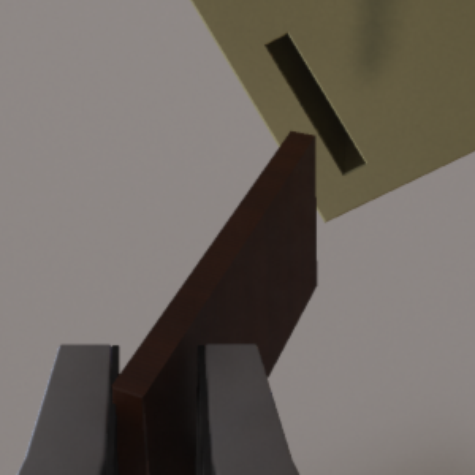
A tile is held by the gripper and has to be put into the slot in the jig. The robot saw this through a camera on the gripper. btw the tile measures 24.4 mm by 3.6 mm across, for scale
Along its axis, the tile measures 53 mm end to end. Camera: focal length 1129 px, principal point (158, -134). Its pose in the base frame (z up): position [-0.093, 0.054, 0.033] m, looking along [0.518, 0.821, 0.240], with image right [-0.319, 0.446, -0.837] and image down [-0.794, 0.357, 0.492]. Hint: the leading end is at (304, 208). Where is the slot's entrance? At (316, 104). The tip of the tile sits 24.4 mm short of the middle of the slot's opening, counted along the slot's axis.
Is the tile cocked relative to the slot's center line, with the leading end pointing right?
Yes
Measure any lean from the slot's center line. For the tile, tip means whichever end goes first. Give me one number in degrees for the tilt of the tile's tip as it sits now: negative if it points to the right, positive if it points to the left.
-14.6°
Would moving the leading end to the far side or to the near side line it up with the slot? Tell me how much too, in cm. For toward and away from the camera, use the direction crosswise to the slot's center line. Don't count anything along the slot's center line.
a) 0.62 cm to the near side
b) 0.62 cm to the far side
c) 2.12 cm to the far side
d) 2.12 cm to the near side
a
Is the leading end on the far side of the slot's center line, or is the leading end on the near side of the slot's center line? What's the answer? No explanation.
Far side
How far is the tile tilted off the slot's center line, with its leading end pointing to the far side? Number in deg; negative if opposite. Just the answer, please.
-9.6
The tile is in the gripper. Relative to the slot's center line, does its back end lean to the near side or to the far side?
Far side
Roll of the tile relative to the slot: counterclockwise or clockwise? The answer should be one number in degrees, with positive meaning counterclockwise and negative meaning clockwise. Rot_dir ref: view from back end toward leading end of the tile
-31.2
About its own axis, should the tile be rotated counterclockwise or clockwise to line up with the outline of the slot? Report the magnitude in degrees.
Counterclockwise, 31.2 deg
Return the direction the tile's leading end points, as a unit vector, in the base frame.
[0.53, 0.80, -0.30]
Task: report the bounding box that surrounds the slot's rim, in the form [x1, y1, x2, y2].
[265, 33, 366, 174]
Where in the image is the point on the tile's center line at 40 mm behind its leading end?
(187, 401)
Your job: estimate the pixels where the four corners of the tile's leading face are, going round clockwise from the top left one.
(291, 130), (315, 134), (317, 284), (294, 278)
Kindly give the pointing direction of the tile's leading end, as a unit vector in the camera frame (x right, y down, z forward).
[0.44, -0.28, 0.85]
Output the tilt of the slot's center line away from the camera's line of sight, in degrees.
21.2 deg
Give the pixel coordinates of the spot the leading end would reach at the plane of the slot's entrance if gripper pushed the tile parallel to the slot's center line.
(313, 140)
